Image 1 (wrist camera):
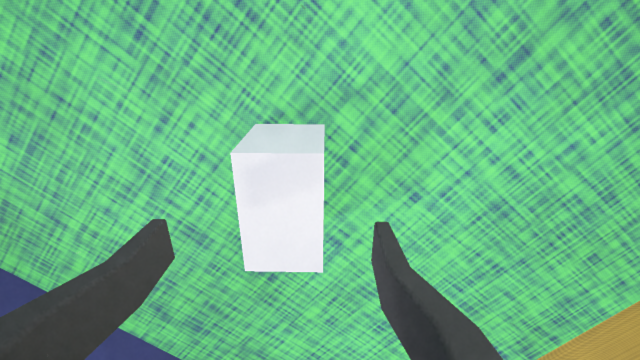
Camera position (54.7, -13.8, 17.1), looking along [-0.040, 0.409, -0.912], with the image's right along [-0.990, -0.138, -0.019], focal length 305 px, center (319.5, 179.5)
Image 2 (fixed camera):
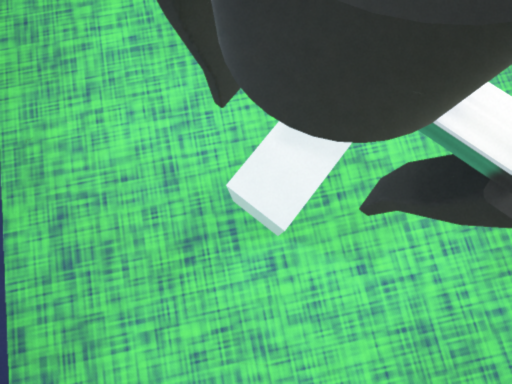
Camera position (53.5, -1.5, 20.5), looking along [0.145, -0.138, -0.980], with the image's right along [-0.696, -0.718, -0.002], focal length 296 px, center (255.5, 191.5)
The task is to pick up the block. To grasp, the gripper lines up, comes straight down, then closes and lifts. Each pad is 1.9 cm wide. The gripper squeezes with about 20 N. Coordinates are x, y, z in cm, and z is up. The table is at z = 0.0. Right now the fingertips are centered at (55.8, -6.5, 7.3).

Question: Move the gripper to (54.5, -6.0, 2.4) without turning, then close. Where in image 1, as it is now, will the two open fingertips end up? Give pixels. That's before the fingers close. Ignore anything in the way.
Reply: (237, 198) and (381, 200)

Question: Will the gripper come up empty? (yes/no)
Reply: no

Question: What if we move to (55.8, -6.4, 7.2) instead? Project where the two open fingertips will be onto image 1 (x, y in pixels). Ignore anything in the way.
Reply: (172, 240) and (371, 243)
